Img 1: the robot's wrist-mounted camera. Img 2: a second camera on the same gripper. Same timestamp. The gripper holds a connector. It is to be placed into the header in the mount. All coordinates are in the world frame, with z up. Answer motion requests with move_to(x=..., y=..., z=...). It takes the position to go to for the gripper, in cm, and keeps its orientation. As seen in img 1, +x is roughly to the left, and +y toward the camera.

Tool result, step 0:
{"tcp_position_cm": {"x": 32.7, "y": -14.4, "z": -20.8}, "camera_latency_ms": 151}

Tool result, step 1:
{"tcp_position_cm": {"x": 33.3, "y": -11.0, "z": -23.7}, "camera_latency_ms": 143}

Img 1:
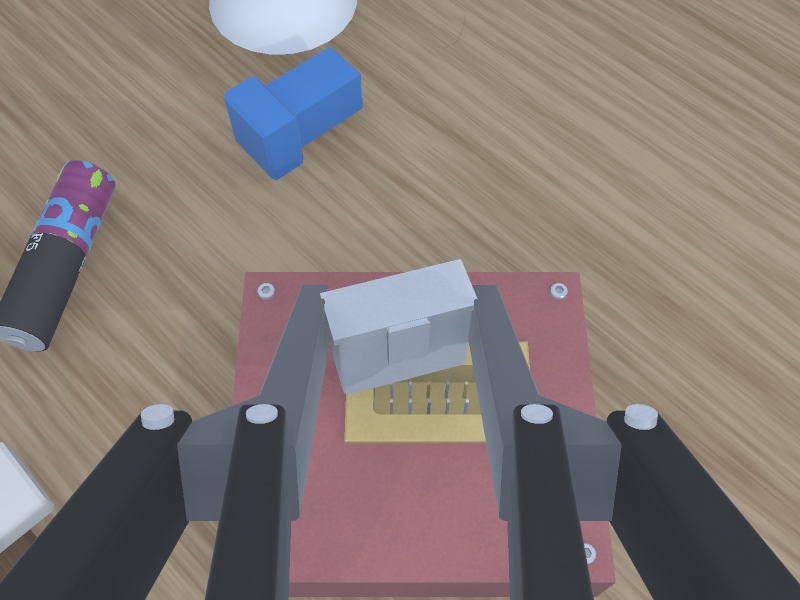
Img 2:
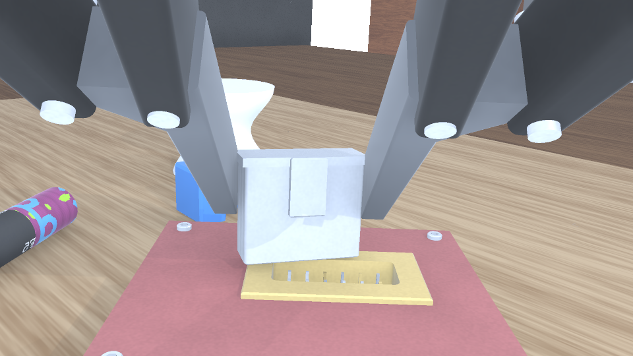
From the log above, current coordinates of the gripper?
{"x": 33.3, "y": -11.0, "z": -23.7}
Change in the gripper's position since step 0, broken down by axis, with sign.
{"x": 0.6, "y": 3.4, "z": -2.9}
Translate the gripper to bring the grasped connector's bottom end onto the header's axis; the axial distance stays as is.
move_to(x=32.4, y=-10.3, z=-23.7)
